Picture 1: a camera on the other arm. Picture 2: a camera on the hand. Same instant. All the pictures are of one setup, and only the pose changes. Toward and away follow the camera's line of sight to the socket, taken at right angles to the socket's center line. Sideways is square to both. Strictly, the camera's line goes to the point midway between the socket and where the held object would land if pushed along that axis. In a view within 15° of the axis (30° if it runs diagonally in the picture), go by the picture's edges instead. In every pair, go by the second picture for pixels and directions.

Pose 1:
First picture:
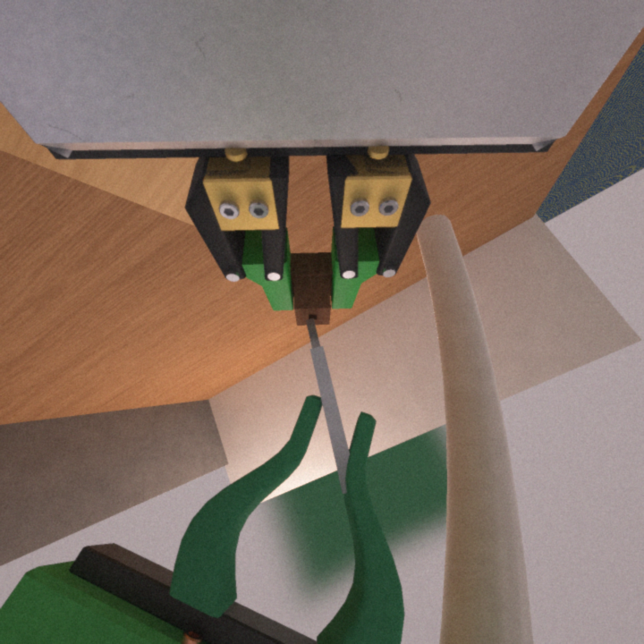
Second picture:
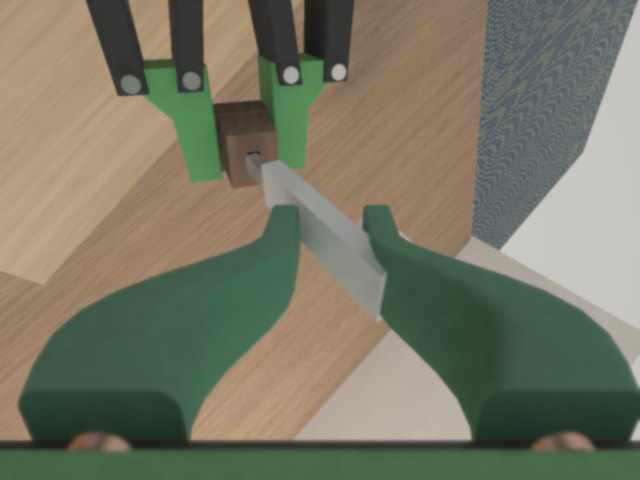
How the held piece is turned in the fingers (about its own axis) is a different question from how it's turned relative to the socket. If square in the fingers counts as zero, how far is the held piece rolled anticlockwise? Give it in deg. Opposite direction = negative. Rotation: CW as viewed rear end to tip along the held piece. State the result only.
0

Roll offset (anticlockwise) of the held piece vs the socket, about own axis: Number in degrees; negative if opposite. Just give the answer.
3

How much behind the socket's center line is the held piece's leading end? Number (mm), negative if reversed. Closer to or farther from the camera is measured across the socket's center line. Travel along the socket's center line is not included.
-1

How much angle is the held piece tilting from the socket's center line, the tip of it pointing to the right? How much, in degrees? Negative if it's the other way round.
-10

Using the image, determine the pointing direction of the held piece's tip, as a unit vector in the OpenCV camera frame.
[-0.53, -0.50, 0.68]

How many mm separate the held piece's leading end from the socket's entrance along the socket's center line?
2 mm

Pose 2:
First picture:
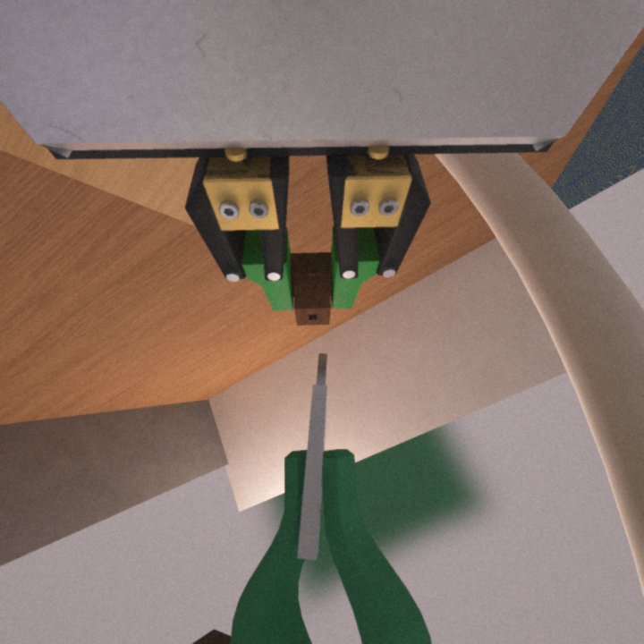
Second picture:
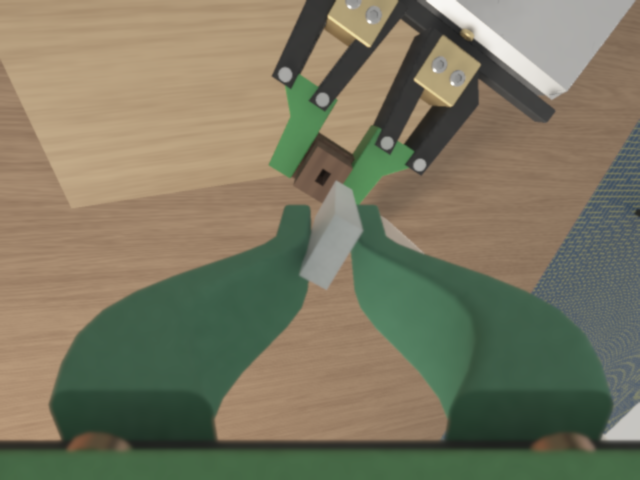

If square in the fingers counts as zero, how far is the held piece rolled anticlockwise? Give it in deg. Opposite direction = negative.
-30

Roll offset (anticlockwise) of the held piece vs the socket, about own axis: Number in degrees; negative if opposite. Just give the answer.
3

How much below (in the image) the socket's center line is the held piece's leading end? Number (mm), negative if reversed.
2

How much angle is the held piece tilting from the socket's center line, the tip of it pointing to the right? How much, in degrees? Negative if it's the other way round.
3

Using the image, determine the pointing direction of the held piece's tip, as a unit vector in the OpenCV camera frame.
[0.02, -0.24, 0.97]

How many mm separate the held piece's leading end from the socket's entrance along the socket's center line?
18 mm

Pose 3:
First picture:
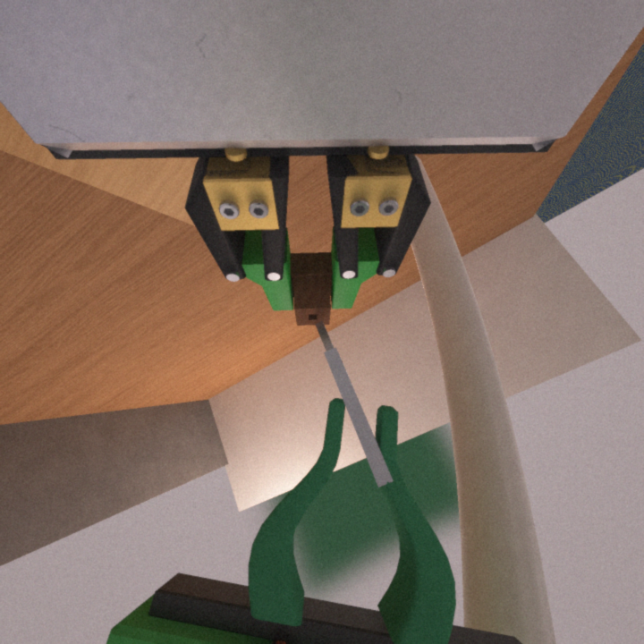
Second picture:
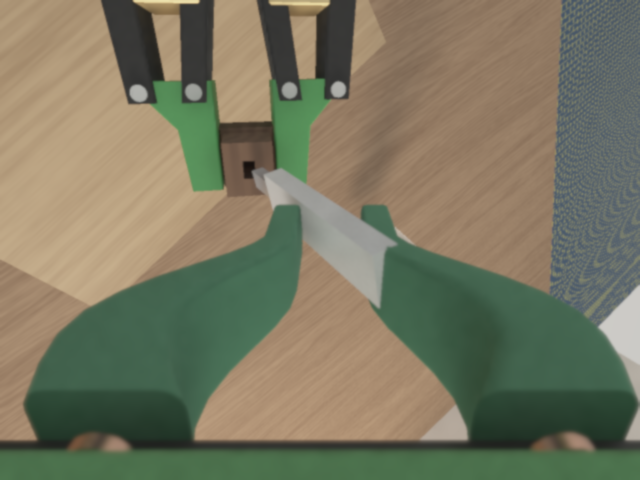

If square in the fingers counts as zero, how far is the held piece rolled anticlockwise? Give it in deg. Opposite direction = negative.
10

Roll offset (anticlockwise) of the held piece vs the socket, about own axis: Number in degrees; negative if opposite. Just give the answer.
11

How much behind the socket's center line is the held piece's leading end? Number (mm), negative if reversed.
2

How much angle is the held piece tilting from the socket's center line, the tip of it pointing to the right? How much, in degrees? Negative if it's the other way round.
-19

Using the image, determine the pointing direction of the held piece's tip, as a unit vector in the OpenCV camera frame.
[-0.50, -0.39, 0.77]

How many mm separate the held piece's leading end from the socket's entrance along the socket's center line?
3 mm

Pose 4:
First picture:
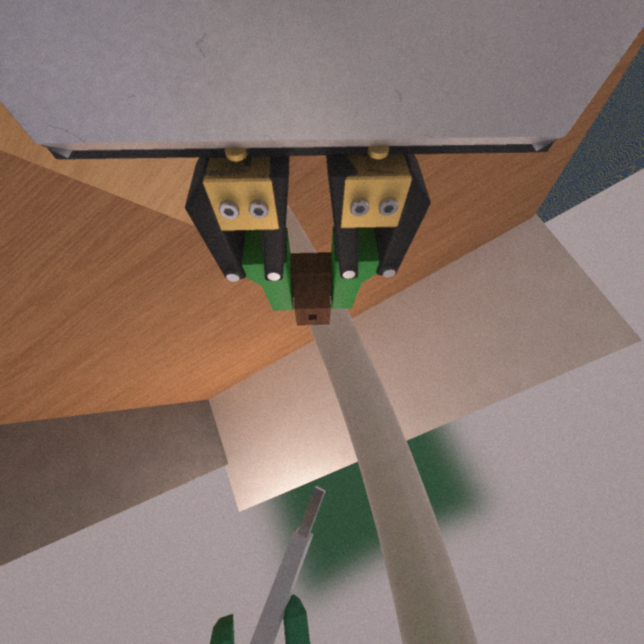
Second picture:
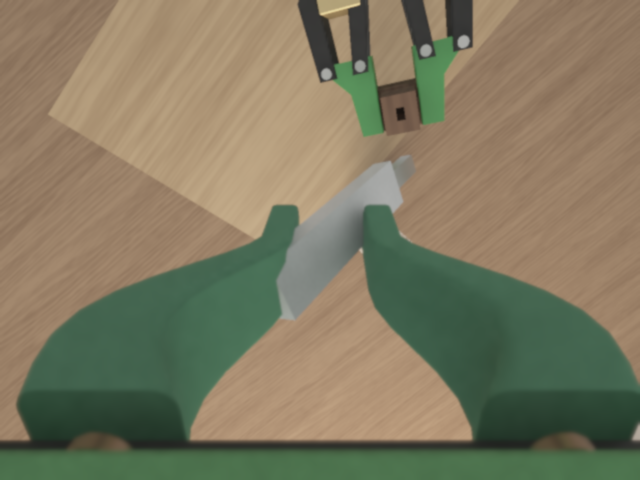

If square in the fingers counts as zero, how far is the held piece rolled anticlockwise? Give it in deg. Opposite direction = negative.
24

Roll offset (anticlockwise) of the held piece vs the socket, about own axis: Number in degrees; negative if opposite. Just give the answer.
8

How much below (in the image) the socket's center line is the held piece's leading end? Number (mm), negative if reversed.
1

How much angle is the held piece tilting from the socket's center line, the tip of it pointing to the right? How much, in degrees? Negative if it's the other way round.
24

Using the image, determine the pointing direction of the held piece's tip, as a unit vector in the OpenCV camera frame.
[0.52, -0.50, 0.69]

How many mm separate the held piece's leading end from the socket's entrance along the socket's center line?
64 mm

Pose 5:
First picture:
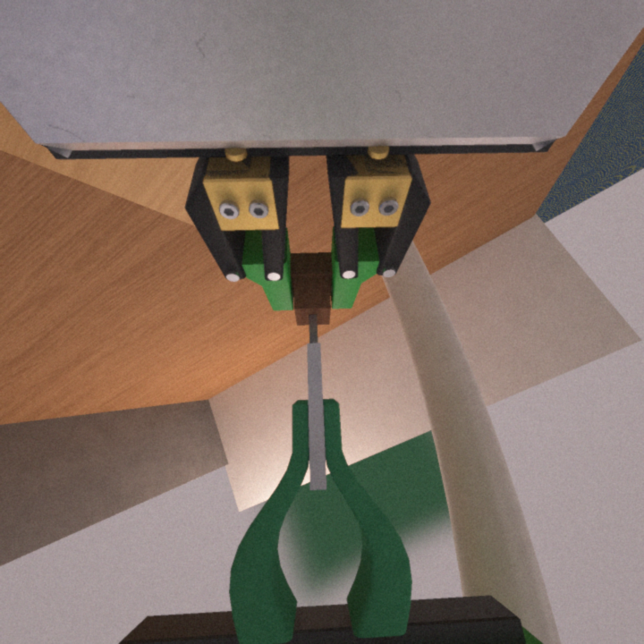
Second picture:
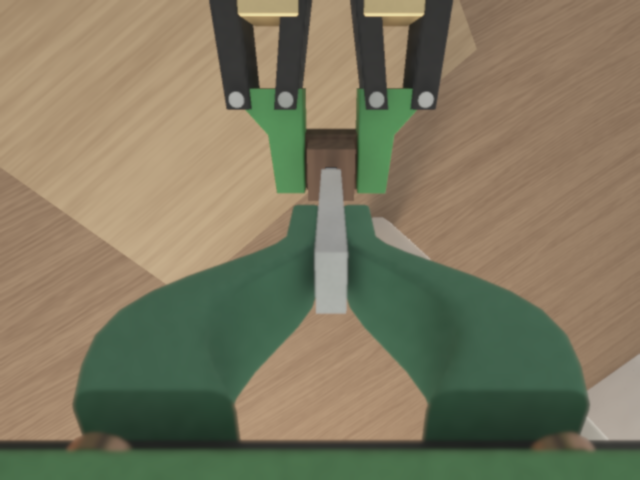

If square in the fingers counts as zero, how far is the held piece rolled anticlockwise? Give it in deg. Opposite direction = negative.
0

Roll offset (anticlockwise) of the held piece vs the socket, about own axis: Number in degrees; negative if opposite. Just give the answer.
0

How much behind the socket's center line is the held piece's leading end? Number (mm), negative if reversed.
0

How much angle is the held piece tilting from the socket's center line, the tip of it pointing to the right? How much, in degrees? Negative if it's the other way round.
0

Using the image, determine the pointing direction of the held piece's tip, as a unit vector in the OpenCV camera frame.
[0.00, -0.42, 0.91]

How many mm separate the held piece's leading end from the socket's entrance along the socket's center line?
0 mm
